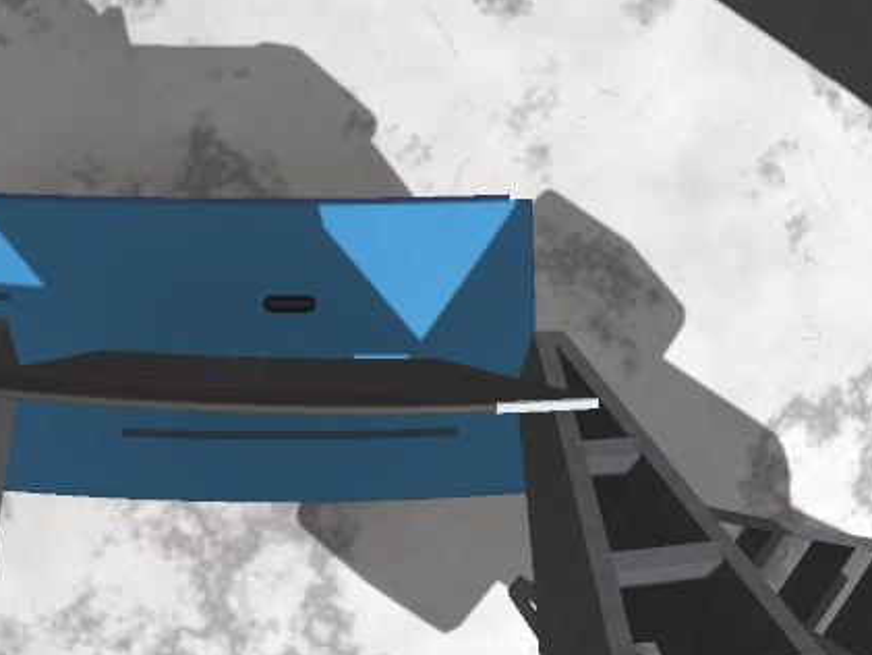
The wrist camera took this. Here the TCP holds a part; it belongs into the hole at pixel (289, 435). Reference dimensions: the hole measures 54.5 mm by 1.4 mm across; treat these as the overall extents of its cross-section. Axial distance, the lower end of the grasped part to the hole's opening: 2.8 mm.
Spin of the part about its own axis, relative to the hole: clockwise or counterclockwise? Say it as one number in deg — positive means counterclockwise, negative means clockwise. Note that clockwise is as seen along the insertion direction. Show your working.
Across its tip, its midline runs from (109, 353) to (429, 360)
Matched to the hole, that would run from (109, 356) to (429, 357)
So it's rolled about 1° clockwise
Answer: -1
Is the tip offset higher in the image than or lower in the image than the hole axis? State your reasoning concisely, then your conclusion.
Tip at (269, 359), hole at (289, 435)
Gap along the axis ≈ 2.8 mm
Pushed straight in, it lands at (269, 359)
Its miss has a component of 76.7 px up in the image
Scale that way ≈ 6.01 px/mm
Offset = 76.7 / 6.01 = 12.8 mm
Answer: higher
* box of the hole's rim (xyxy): [126, 427, 450, 436]
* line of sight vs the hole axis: 7 deg
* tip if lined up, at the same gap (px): (289, 437)
